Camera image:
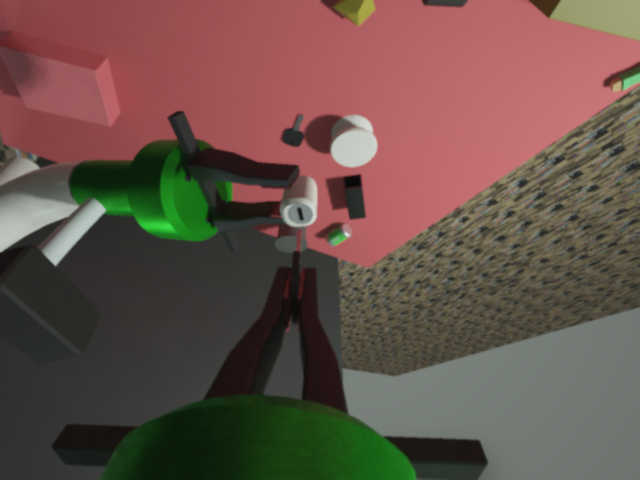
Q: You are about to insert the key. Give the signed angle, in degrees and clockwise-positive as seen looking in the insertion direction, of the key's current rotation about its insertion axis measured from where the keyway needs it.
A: +10°
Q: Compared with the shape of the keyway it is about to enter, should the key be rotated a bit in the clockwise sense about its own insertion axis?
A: No
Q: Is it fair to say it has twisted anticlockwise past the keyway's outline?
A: No
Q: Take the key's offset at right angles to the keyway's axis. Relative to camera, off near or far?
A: Far
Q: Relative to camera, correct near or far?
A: Near
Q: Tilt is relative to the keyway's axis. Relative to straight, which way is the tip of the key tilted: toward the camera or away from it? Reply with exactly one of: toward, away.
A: away
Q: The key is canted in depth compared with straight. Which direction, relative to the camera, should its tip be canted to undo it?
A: Toward the camera
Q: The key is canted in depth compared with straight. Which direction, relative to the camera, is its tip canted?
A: Away from the camera
